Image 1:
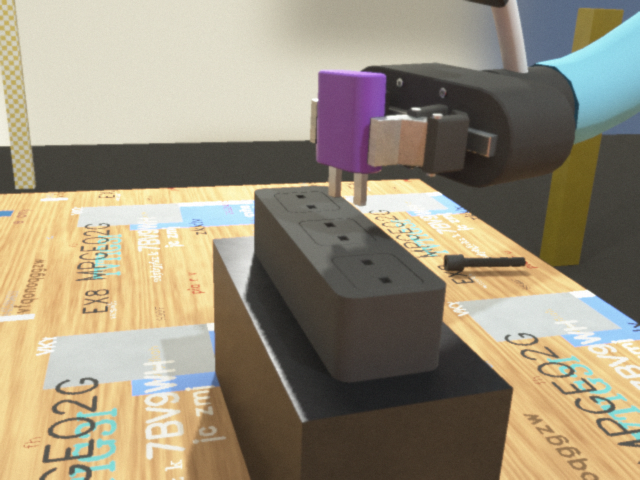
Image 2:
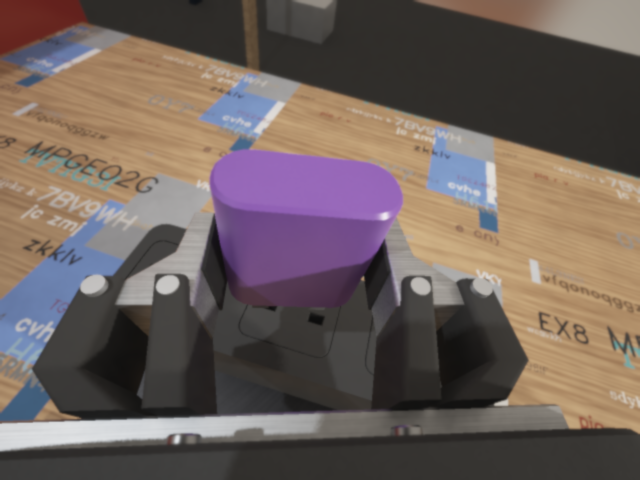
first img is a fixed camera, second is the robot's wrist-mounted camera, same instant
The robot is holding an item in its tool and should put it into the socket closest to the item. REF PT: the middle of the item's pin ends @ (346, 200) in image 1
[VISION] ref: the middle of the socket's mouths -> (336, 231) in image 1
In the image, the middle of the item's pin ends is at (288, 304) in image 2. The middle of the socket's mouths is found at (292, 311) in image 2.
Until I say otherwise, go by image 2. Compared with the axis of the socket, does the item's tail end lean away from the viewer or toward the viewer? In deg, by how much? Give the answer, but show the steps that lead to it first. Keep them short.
If it were straight, the item would be seen about 25° from end-on
It's seen about 24° from end-on
Its tail end leans 25 - 24 = 1° toward the viewer, so its bottom points away from the viewer
=> Toward, 1 deg
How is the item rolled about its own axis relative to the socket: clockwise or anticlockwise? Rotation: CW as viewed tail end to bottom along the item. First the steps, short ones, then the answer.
Across its bottom, its midline runs from (252, 303) to (323, 305)
Matched to the socket, that would run from (255, 293) to (322, 315)
So it's rolled about 17° anticlockwise
=> Anticlockwise
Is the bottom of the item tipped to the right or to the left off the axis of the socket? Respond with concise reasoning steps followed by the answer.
Bottom at (288, 304)
50 mm back along its center line: (302, 226)
If it were straight, that would be at (294, 224)
The difference has a component of 9.0 px to the right
At about 3.79 px/mm, that's 9.0 / 3.79 = 2.4 mm
Its tail end leans asin(2.4 / 50) = 3° that way, so its bottom points to the left
=> Left
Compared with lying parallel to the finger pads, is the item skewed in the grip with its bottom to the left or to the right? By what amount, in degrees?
Left, 5 deg
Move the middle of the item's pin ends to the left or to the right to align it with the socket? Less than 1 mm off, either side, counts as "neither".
Right
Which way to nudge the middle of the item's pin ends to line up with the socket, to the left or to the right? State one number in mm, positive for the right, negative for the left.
1.9
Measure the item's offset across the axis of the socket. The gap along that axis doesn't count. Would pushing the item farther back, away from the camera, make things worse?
No
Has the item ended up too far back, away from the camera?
No
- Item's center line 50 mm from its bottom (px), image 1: (350, 105)
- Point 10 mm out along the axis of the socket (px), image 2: (293, 302)
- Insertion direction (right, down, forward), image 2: [-0.11, 0.58, 0.80]
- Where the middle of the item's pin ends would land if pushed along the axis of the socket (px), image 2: (287, 321)
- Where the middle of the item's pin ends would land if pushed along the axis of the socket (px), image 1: (345, 231)
